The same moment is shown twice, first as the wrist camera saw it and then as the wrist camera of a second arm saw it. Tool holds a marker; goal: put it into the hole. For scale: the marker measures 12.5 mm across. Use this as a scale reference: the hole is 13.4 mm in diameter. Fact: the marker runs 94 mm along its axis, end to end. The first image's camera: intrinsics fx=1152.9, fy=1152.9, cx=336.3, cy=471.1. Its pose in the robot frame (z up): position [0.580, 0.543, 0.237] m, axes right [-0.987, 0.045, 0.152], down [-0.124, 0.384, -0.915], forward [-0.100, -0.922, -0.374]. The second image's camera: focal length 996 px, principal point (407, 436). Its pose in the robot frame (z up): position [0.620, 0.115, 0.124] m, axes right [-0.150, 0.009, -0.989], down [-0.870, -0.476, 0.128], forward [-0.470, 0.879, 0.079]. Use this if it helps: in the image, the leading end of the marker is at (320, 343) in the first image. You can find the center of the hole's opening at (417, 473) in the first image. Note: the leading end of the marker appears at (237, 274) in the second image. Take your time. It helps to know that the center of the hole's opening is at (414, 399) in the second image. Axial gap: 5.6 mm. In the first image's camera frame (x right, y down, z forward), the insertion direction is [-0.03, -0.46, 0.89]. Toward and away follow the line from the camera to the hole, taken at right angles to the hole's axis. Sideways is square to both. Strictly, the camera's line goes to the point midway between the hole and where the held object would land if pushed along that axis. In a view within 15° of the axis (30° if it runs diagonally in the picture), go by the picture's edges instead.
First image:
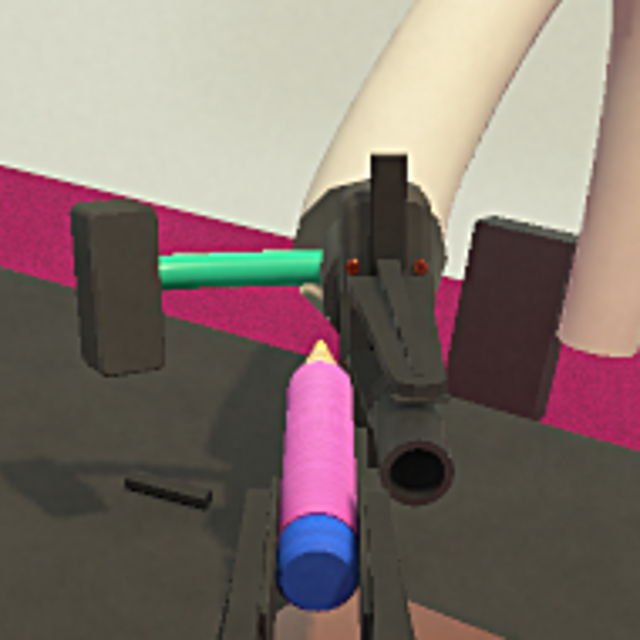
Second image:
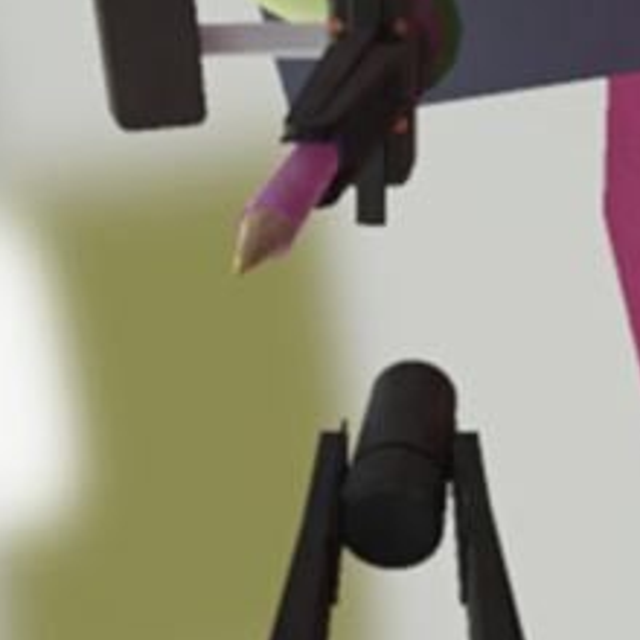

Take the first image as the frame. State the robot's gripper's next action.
Shift the marker 17.5 mm right and 38.1 mm away from the camera. Then push it straight in.
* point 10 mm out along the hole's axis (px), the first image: (421, 493)
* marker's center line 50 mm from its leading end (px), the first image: (319, 446)
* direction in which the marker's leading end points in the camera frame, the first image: [-0.01, -0.47, 0.88]
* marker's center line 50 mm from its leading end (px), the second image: (289, 197)
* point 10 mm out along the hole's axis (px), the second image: (418, 377)
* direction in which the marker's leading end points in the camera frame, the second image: [-0.10, 0.51, -0.86]
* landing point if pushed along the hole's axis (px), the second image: (230, 284)
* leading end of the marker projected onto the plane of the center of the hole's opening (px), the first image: (320, 334)
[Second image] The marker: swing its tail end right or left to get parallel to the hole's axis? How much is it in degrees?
0.0°
